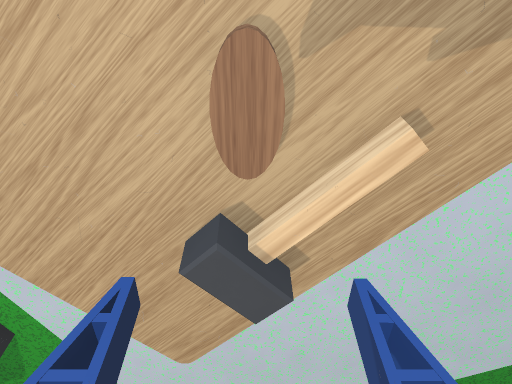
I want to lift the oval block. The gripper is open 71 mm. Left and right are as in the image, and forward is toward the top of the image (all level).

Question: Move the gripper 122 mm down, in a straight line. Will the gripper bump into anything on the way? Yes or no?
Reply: No

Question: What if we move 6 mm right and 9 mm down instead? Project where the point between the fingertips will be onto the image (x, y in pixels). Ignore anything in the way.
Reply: [261, 271]
